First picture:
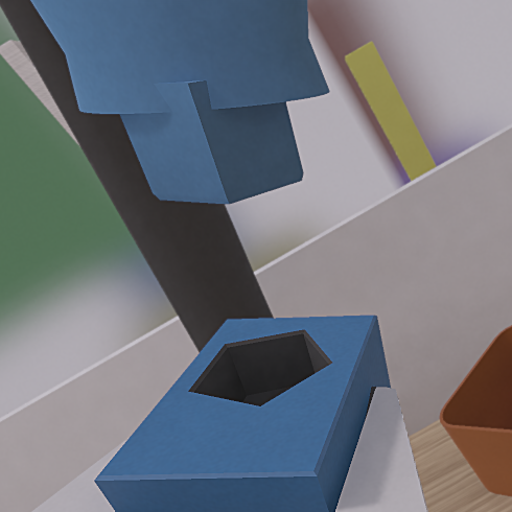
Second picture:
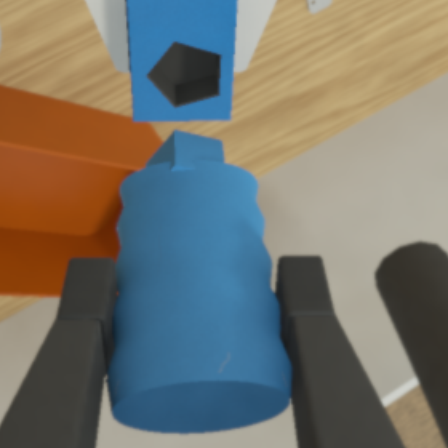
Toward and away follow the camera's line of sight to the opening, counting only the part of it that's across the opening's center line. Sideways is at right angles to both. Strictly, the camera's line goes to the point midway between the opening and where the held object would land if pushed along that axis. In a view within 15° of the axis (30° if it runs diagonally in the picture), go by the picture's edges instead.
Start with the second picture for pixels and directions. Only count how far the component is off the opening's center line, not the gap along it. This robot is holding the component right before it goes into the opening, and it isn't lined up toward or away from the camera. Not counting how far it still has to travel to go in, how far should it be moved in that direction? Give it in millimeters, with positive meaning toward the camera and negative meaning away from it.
+8 mm
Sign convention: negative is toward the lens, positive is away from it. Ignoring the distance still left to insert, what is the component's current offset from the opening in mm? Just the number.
8
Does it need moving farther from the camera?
No.
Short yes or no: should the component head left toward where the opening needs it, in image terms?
No
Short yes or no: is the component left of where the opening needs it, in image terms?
Yes
